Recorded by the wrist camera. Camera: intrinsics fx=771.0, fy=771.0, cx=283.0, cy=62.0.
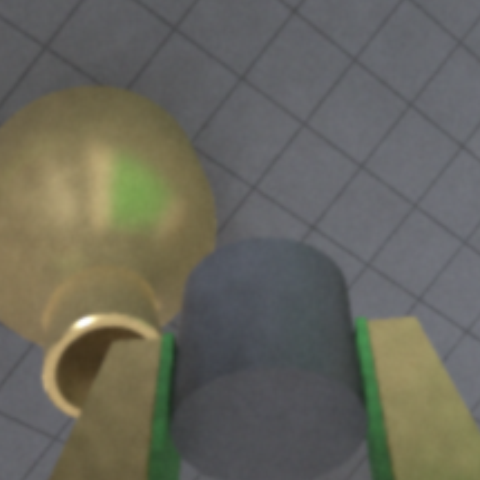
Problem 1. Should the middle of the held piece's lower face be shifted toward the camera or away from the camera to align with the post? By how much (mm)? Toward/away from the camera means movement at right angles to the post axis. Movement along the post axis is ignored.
away, 9.0 mm
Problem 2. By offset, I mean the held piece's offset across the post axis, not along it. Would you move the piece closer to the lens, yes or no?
No
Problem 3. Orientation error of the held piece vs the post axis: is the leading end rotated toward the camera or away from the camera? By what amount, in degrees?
toward, 14°
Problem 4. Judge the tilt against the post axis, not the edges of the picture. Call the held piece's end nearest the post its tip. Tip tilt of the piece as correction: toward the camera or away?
As correction, the tip should be tilted 14° away from the camera.
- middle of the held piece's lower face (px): (265, 296)
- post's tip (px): (106, 370)
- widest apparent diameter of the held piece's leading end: 165 px
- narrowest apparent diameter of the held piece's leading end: 115 px
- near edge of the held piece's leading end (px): (250, 236)
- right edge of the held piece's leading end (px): (347, 287)
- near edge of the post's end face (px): (91, 318)
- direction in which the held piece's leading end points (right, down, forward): [-0.05, -0.52, 0.85]
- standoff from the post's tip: 8.3 mm
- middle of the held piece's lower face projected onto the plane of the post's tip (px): (250, 262)
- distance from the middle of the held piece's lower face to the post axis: 23.0 mm
